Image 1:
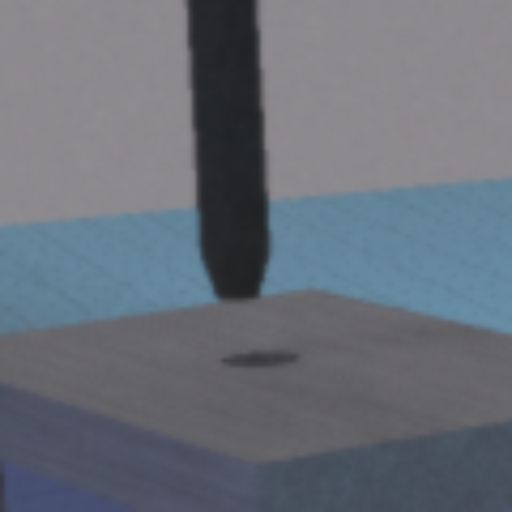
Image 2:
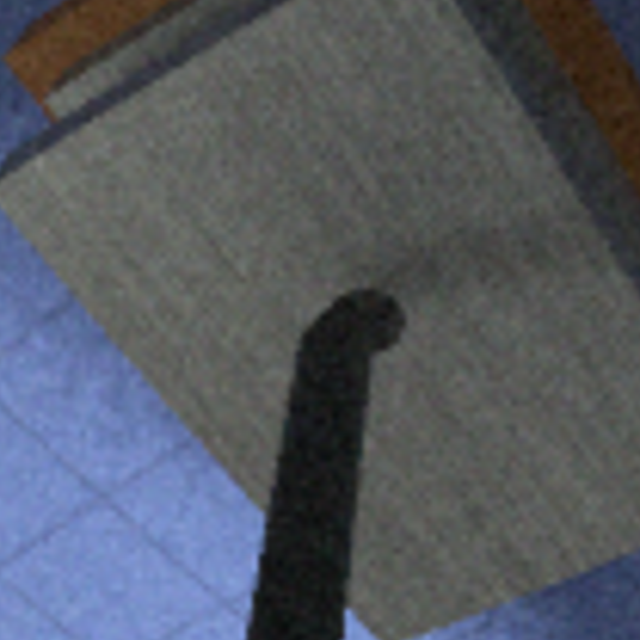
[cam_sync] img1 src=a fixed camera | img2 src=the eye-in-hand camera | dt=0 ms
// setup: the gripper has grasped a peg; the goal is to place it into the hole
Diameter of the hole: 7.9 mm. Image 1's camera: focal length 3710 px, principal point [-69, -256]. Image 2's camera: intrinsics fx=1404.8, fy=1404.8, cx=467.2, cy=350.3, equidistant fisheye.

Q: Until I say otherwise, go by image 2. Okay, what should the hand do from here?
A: Shift the peg 2.6 mm right and 3.0 mm away from the camera. Then guide it straight in.
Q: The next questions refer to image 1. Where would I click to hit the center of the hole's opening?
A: [260, 359]
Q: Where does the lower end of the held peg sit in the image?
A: [237, 297]
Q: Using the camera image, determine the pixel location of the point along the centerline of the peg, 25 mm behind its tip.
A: [224, 49]
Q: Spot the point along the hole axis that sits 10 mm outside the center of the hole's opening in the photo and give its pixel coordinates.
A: [254, 259]
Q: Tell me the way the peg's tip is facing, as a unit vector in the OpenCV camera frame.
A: [0.05, 1.00, 0.02]
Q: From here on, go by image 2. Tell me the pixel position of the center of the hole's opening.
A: [366, 321]
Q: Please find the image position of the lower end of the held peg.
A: [339, 325]
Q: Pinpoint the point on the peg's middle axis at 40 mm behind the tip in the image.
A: [295, 628]
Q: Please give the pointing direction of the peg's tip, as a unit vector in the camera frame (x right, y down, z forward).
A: [0.01, -0.58, 0.81]
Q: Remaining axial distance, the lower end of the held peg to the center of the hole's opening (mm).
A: 5.8 mm
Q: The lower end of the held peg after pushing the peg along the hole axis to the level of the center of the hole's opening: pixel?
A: [345, 293]
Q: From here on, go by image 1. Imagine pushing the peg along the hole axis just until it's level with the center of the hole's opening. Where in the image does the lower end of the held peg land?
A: [241, 354]
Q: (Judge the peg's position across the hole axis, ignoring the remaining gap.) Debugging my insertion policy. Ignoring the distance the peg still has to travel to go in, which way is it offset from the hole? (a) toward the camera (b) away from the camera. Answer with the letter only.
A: b
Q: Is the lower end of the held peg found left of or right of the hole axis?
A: left
